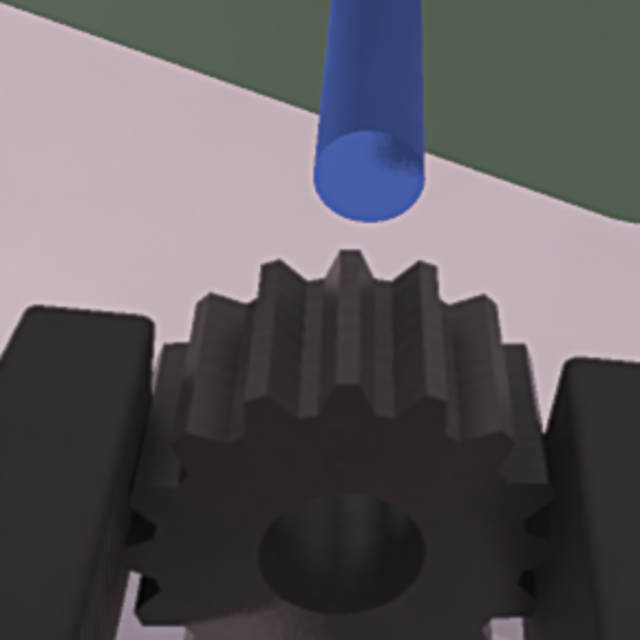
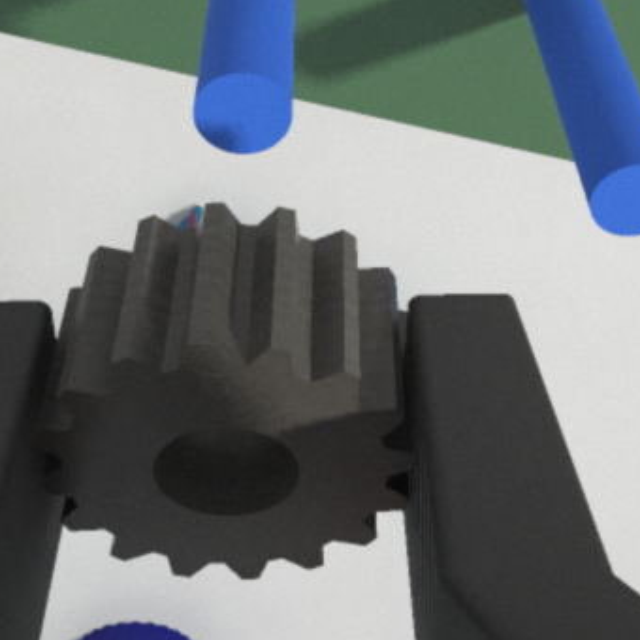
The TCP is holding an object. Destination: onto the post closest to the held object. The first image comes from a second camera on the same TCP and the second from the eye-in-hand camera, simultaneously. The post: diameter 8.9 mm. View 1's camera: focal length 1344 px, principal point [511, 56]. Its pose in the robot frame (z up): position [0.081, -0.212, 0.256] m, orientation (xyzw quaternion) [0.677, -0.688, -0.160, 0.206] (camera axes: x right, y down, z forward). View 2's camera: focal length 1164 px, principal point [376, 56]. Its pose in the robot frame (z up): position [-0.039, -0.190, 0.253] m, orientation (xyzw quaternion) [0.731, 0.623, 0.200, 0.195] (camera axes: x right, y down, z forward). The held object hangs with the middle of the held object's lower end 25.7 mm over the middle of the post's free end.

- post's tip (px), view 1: [369, 177]
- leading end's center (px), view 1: [345, 408]
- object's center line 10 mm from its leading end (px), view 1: [342, 531]
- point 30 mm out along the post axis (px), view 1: [357, 466]
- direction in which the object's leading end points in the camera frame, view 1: [-0.09, -0.45, 0.89]
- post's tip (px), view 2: [242, 114]
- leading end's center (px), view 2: [238, 328]
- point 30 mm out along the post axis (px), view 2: [221, 371]
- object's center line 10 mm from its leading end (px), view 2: [228, 449]
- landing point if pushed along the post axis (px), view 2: [253, 118]
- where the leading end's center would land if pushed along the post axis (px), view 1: [358, 172]

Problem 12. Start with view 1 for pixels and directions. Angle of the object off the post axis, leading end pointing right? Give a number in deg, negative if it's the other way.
-1

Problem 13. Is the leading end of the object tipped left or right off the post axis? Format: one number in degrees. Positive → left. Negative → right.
+1

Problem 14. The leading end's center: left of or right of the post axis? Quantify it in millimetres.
left, 0.9 mm

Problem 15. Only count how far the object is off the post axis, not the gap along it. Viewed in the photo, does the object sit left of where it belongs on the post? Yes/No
Yes

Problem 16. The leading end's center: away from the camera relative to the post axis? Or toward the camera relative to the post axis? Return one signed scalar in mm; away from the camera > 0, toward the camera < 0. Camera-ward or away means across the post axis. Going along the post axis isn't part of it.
-0.5

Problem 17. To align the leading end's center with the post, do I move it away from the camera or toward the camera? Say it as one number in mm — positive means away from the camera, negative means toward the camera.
+0.5

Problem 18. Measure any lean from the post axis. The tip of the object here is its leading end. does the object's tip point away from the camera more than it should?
yes

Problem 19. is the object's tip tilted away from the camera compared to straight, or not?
yes

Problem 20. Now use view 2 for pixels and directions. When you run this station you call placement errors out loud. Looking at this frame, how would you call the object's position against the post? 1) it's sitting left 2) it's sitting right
2
